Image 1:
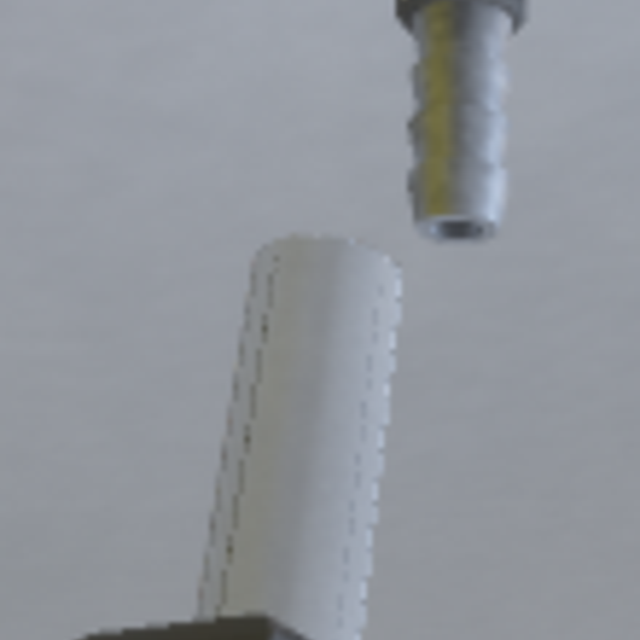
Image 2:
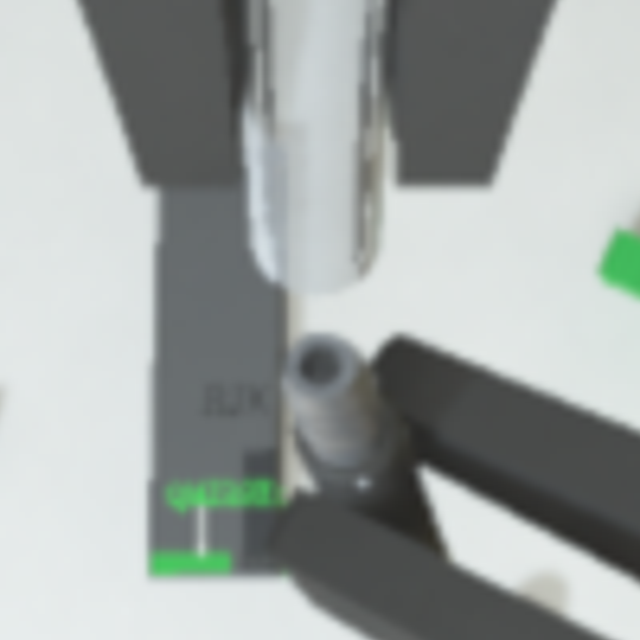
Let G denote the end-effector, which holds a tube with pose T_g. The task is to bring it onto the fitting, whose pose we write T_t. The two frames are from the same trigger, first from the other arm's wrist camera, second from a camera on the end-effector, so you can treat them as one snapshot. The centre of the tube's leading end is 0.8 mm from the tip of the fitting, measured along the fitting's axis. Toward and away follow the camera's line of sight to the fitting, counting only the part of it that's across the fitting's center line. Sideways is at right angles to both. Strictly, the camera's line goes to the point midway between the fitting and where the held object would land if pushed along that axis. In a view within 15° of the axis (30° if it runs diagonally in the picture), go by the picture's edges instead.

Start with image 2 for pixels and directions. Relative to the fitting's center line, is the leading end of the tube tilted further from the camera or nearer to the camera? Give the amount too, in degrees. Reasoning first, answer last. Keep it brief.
Leading end at [317, 236]
30 mm back along its center line: [317, 70]
If it were straight, that would be at [255, 70]
The difference has a component of 20.1 px nearer to the camera
At about 12.92 px/mm, that's 20.1 / 12.92 = 1.6 mm
Its back end leans asin(1.6 / 30) = 3° that way, so its leading end points further from the camera
Answer: further, 3°
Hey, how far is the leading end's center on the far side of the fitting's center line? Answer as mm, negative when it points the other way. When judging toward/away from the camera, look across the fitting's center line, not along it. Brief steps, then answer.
Image 2: leading end at [317, 236], fitting at [320, 365]
Image 1: leading end at [328, 268], fitting at [457, 229]
Let g be the gap along the axis, d the offset away from image 2's camera, and s the offset to the right in image 2
s ≈ 3.4 mm
In image 2 it looks 9.5 mm out along the axis: 0.36 g + 0.93 d - 0.02 s = 9.5
In image 1 it looks 2.8 mm out along the axis: 0.93 g + 0.29 d - 0.23 s = 2.8
Solving: g = 0.7 mm, d = 10.0 mm
Answer: 10.0
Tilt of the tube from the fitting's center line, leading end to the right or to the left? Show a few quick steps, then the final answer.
Leading end at [317, 236]
30 mm back along its center line: [317, 70]
If it were straight, that would be at [255, 70]
The difference has a component of 57.3 px to the right
At about 14.62 px/mm, that's 57.3 / 14.62 = 3.9 mm
Its back end leans asin(3.9 / 30) = 7° that way, so its leading end points to the left
Answer: left
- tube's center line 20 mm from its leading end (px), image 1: [288, 554]
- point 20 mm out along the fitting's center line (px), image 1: [451, 535]
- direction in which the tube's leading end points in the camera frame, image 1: [0.09, -0.77, 0.63]
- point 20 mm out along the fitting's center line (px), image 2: [281, 271]
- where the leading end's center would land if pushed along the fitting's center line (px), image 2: [318, 240]
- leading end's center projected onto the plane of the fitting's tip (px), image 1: [328, 257]
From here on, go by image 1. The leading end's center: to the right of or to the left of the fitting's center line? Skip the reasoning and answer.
left
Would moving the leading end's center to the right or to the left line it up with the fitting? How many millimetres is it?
right, 8.7 mm
